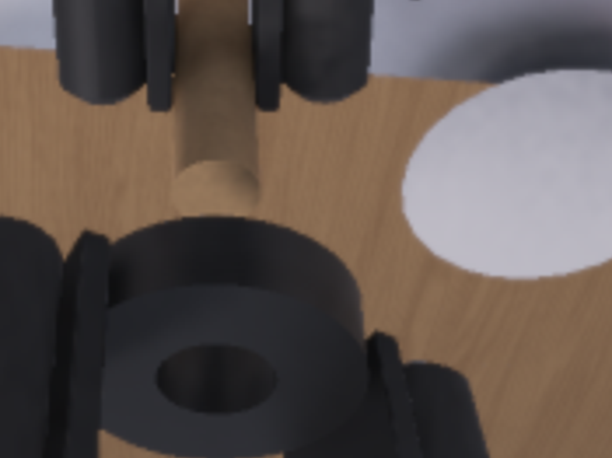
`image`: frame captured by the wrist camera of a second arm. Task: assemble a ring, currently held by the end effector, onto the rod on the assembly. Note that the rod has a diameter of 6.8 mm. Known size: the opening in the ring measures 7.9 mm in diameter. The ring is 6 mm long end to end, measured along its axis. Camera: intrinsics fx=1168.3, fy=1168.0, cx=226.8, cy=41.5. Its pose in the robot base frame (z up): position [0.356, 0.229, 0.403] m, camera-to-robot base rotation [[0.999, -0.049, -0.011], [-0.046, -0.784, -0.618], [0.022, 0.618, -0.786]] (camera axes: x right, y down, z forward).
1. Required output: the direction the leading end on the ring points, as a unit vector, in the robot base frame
[0.04, 0.03, -1.00]
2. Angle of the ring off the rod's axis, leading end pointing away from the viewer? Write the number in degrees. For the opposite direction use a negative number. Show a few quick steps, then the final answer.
If it were straight, the ring would be seen about 49° from end-on
It's seen about 53° from end-on
Its back end leans 53 - 49 = 4° away from the viewer, so its leading end points toward the viewer
=> -4
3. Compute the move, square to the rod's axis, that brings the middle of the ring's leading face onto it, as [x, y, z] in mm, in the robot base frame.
[0.0, 0.0, 0.0]
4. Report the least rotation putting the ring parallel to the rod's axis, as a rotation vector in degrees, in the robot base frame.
[-3, 2, 0]
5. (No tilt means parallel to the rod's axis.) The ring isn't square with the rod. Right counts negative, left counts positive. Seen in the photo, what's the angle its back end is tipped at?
2°
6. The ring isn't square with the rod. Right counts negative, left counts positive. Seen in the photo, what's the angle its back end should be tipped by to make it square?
-2°
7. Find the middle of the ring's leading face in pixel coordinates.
(218,308)
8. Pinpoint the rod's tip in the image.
(215,193)
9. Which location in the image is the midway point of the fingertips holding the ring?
(202,342)
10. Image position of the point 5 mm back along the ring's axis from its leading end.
(216,371)
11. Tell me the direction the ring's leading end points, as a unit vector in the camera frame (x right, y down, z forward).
[0.01, -0.65, 0.76]
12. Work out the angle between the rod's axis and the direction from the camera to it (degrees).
44 deg
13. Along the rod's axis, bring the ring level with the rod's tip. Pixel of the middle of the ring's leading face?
(216,193)
